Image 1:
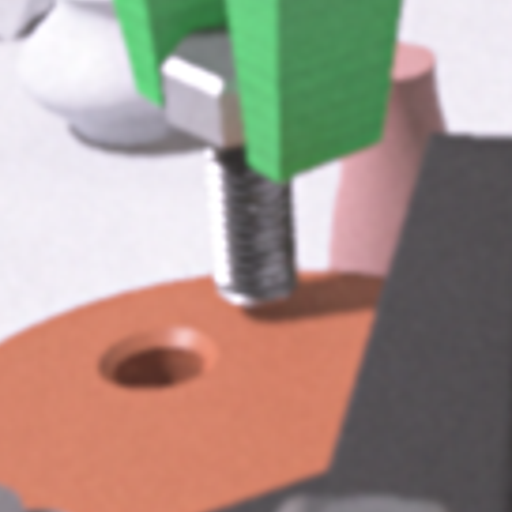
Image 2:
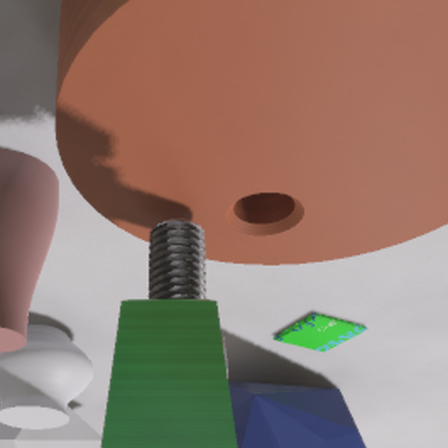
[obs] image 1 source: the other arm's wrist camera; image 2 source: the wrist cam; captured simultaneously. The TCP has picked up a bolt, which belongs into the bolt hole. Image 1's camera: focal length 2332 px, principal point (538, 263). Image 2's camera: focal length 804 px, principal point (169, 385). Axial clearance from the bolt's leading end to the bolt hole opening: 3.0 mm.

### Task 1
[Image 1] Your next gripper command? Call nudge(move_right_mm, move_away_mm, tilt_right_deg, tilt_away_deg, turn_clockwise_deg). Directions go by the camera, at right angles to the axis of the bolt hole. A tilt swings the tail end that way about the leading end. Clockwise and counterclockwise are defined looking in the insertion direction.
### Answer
nudge(-12.6, -8.8, -3, 4, 0)
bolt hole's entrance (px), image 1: (157, 358)
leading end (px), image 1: (258, 284)
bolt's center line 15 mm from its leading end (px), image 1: (250, 173)
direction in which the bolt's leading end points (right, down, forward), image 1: [-0.01, 0.85, 0.53]
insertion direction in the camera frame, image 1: [0.05, 0.88, 0.48]
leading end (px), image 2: (177, 234)
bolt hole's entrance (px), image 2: (264, 215)
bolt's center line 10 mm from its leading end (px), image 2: (177, 282)
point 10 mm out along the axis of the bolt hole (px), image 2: (267, 265)
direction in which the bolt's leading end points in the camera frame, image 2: [0.00, -0.91, 0.42]
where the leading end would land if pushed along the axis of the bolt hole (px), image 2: (176, 219)
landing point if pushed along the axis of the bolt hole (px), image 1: (260, 306)
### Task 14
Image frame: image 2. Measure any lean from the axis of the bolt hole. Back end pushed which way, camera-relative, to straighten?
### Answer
Away from the camera.
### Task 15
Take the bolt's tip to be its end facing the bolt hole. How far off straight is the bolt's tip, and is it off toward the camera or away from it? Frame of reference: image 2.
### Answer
5°, away from the camera
